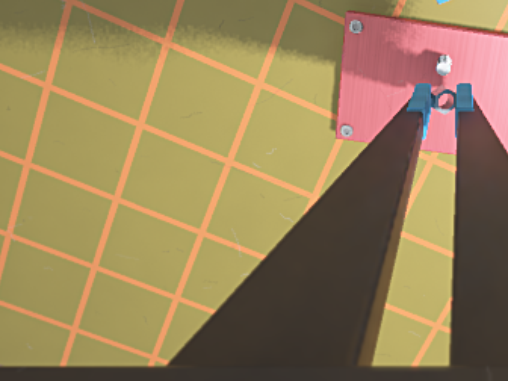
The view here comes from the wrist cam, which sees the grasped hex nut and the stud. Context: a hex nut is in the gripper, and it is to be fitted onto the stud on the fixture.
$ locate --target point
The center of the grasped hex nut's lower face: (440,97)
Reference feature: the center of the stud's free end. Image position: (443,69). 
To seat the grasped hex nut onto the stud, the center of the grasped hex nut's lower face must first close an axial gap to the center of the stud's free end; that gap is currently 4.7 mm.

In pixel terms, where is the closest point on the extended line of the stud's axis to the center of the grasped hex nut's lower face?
(442,72)
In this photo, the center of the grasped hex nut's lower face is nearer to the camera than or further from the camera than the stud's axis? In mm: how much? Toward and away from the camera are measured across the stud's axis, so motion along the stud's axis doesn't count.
11 mm further
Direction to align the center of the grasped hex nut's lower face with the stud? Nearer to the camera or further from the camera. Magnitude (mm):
11 mm nearer
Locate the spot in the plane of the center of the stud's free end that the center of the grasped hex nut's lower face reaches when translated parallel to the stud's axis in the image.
(441,94)
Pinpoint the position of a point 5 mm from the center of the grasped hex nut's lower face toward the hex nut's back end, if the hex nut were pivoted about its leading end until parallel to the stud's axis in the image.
(439,101)
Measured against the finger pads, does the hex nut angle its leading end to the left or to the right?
Left
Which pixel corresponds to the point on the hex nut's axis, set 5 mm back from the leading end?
(445,101)
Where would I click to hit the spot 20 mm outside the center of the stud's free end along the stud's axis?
(440,83)
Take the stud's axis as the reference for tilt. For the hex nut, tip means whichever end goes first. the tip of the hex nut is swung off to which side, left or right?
left
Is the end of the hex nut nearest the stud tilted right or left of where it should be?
left
